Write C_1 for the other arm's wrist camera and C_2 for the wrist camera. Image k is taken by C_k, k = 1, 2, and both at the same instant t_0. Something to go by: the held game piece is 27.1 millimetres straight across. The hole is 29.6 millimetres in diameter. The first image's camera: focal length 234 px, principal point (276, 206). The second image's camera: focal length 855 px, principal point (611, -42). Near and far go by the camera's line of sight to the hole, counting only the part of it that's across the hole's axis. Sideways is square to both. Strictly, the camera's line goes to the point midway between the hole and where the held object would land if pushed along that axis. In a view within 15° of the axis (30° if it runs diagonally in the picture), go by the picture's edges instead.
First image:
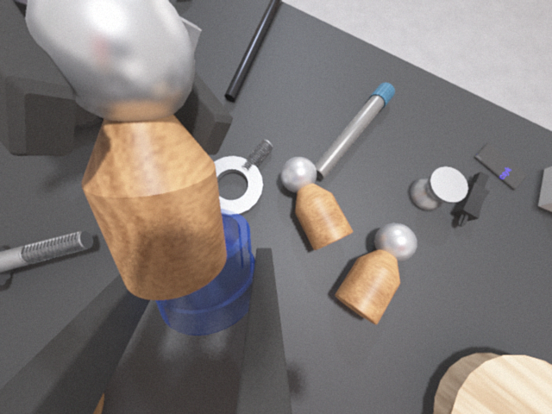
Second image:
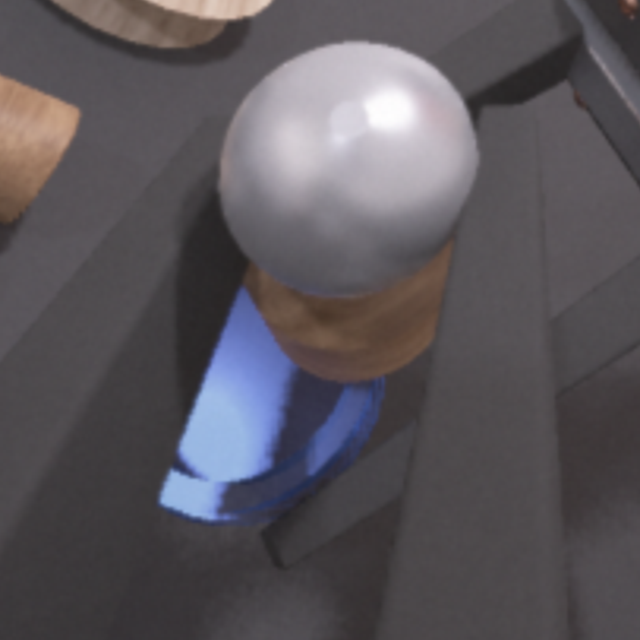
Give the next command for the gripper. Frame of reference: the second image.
Shift the held game piece 14.6 mm to the left and 10.4 mm toward the bottom of the picture. Then slide it straight in.
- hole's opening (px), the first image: (199, 233)
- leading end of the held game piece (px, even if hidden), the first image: (178, 261)
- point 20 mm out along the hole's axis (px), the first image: (188, 182)
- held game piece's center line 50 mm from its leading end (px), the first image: (123, 52)
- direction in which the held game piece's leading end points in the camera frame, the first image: [-0.01, 0.87, 0.49]
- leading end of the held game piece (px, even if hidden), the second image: (362, 279)
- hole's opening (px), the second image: (243, 357)
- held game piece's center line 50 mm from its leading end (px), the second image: (353, 164)
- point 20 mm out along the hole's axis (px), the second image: (223, 331)
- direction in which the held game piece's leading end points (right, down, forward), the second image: [-0.22, 0.53, 0.82]
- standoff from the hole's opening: 3.4 mm
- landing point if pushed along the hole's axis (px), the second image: (362, 284)
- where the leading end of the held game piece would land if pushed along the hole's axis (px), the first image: (181, 270)

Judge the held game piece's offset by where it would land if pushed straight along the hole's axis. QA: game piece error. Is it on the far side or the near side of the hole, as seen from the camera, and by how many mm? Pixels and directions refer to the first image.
Near side, 16.2 mm

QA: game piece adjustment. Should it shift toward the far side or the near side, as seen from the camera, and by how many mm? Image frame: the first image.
Far side, 16.2 mm
